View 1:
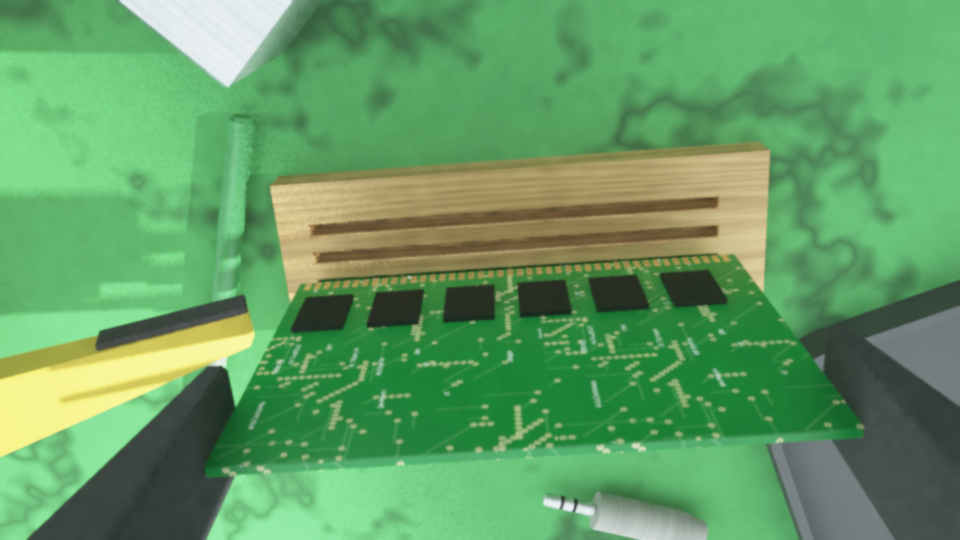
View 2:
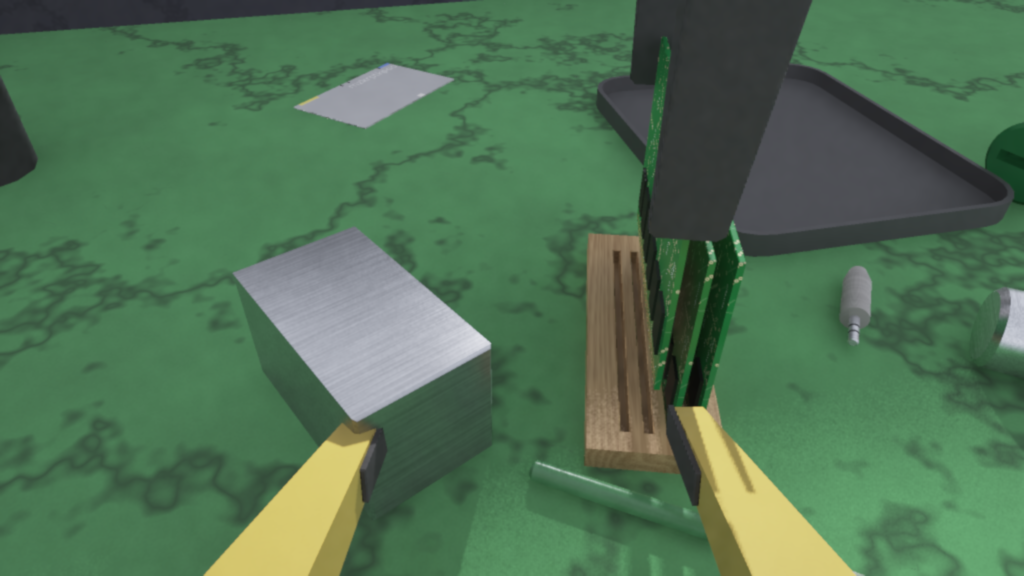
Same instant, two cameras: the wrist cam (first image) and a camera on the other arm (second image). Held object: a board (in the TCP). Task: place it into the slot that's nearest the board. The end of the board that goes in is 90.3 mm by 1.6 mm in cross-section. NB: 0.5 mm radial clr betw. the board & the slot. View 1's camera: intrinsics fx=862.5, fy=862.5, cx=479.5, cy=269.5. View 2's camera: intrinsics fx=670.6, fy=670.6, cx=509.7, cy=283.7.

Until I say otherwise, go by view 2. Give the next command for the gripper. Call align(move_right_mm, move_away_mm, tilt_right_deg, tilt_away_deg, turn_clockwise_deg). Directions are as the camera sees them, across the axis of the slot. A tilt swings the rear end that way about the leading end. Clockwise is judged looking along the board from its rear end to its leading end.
align(0.1, 0.0, 0, 0, 0)
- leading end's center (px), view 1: (515, 272)
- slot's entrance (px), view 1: (513, 245)
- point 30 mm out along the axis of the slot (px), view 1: (517, 298)
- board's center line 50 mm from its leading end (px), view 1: (525, 392)
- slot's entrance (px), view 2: (640, 327)
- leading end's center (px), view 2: (646, 289)
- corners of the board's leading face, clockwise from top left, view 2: (637, 219), (641, 219), (659, 384), (653, 384)
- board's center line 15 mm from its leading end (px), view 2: (652, 251)
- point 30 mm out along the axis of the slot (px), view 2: (652, 255)
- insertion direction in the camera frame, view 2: [-0.01, 0.79, 0.61]
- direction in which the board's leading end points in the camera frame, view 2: [0.00, 0.80, 0.61]
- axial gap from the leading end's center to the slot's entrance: 17 mm
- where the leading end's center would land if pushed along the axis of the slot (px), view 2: (639, 327)
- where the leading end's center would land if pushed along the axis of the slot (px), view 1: (513, 244)
